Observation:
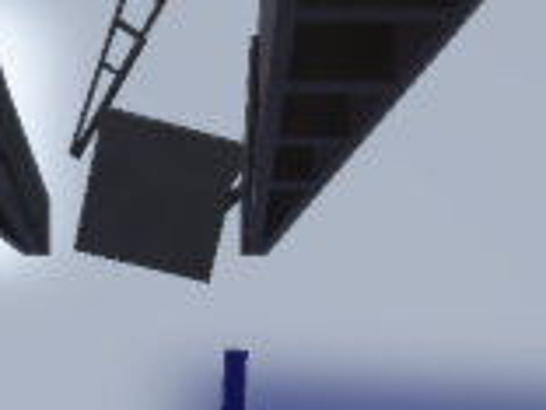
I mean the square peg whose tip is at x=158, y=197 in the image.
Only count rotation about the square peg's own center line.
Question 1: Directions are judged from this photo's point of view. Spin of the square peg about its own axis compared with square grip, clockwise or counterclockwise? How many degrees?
counterclockwise, 18 degrees
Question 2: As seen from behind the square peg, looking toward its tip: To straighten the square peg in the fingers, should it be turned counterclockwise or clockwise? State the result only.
counterclockwise
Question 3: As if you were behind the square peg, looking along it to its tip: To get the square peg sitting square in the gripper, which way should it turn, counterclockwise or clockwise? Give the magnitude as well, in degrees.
counterclockwise, 18 degrees
